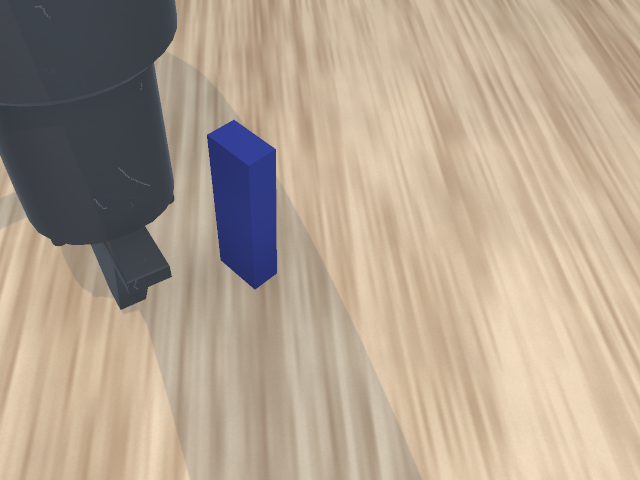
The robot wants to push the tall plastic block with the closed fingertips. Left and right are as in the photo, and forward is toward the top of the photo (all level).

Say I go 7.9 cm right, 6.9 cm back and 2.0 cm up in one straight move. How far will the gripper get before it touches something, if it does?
All the way
